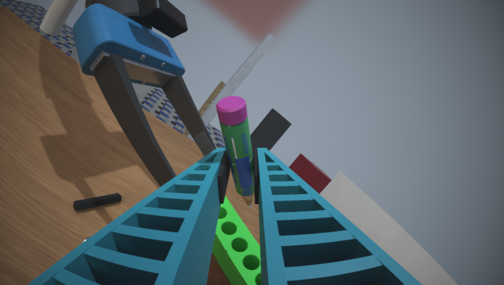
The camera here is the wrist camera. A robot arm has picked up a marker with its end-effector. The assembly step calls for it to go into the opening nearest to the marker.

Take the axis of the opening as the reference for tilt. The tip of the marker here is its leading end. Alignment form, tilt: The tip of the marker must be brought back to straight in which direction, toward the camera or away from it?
The tip must be brought back 11° toward the camera.
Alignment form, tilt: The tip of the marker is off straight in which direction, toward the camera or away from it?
The tip is off straight by 11° away from the camera.
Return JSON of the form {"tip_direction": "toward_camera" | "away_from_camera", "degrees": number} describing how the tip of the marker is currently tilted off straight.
{"tip_direction": "away_from_camera", "degrees": 11}
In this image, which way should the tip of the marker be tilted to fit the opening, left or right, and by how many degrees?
Left, 14 degrees
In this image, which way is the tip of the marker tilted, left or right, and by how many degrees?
Right, 14 degrees
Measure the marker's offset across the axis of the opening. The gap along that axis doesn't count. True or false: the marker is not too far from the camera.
False
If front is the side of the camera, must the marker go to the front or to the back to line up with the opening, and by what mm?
To the front, 3.8 mm.
